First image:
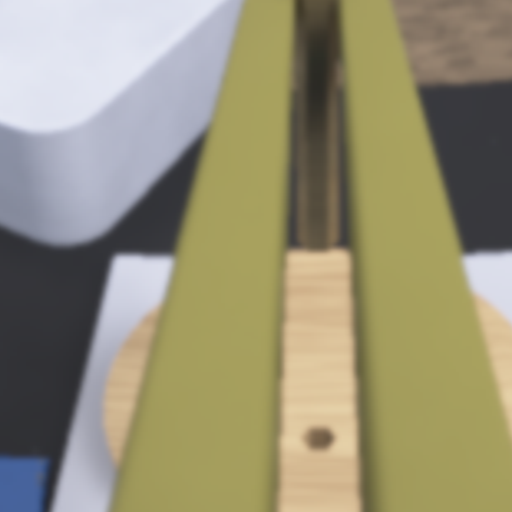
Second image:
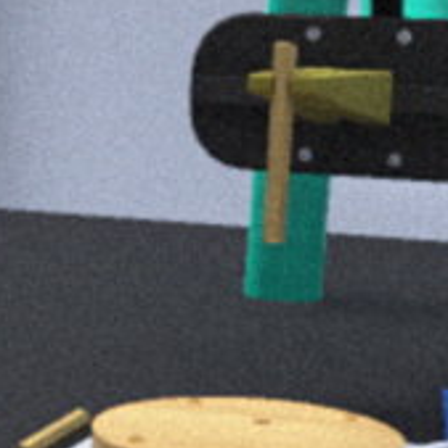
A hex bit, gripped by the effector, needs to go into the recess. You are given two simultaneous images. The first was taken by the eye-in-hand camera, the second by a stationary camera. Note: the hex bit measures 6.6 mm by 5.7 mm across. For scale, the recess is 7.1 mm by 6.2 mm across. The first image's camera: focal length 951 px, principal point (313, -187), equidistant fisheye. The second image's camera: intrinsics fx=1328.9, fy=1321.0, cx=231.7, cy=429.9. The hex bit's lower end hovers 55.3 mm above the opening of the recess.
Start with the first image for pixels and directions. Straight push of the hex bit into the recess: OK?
Yes. It's lined up and straight, so slide it straight in.
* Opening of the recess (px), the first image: (318, 438)
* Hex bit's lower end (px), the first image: (317, 242)
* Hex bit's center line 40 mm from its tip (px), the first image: (316, 35)
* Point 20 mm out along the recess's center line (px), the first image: (318, 377)
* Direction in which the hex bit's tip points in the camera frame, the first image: [0.01, 0.96, 0.28]
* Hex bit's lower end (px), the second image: (273, 241)
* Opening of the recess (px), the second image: (262, 422)
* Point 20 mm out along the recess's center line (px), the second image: (266, 358)
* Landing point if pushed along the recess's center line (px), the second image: (262, 422)
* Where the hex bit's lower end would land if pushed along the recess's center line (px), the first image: (319, 437)
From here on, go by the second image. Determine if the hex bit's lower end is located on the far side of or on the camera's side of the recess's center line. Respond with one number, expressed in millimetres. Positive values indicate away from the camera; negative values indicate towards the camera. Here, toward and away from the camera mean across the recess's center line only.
0
